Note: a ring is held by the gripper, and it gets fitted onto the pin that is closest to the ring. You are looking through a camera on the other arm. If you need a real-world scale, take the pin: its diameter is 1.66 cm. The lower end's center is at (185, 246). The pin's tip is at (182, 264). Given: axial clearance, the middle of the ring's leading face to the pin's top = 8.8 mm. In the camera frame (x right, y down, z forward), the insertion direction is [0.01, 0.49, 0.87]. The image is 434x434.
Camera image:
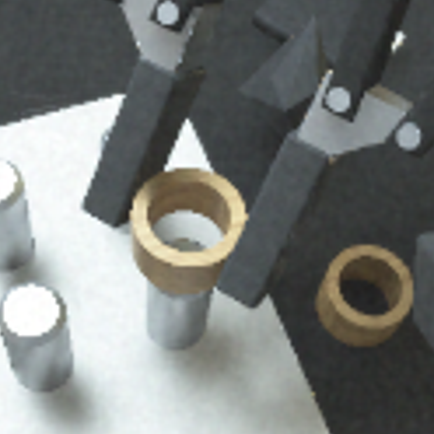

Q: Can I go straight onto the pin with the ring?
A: Yes. It's lined up and straight, so guide it straight on.
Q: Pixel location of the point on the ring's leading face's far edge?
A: (191, 200)
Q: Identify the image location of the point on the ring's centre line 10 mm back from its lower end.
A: (188, 224)
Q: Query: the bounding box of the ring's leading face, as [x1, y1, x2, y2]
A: [131, 199, 238, 294]
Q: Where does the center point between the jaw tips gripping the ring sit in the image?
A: (178, 247)
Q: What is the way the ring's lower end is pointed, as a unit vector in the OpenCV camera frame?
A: [0.01, 0.49, 0.87]
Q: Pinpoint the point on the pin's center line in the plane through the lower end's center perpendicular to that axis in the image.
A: (184, 246)
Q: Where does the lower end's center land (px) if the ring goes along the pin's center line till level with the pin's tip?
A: (183, 263)
